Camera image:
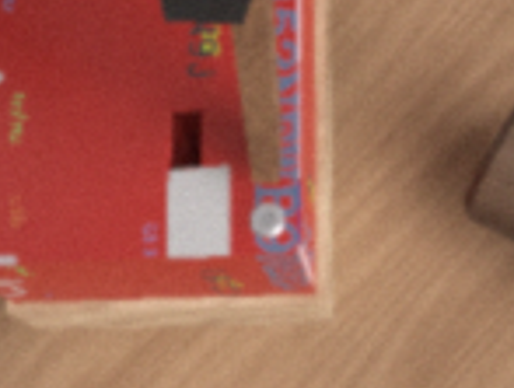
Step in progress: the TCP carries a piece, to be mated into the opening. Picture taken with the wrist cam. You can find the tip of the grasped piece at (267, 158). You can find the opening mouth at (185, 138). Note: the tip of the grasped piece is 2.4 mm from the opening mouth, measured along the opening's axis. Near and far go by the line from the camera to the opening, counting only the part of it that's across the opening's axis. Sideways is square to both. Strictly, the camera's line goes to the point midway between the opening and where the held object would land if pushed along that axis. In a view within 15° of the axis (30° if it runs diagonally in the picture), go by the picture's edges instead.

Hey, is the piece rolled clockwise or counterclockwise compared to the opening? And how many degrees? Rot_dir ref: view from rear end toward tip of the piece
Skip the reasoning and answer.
clockwise, 2 degrees
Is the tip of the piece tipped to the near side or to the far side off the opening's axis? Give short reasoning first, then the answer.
Tip at (267, 158)
30 mm back along its center line: (258, 63)
If it were straight, that would be at (240, 85)
The difference has a component of 12.1 px to the far side
At about 6.64 px/mm, that's 12.1 / 6.64 = 1.8 mm
Its rear end leans asin(1.8 / 30) = 3° that way, so its tip points to the near side
So: near side
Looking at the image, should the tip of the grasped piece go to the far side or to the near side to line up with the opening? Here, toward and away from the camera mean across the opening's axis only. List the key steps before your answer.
Tip at (267, 158), opening at (185, 138)
Gap along the axis ≈ 2.4 mm
Pushed straight in, it lands at (269, 162)
Its miss has a component of 59.7 px to the near side
Scale that way ≈ 5.42 px/mm
Offset = 59.7 / 5.42 = 11.0 mm
So: far side
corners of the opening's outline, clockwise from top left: (170, 111), (200, 108), (199, 166), (169, 168)
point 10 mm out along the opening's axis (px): (172, 117)
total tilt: 7 degrees
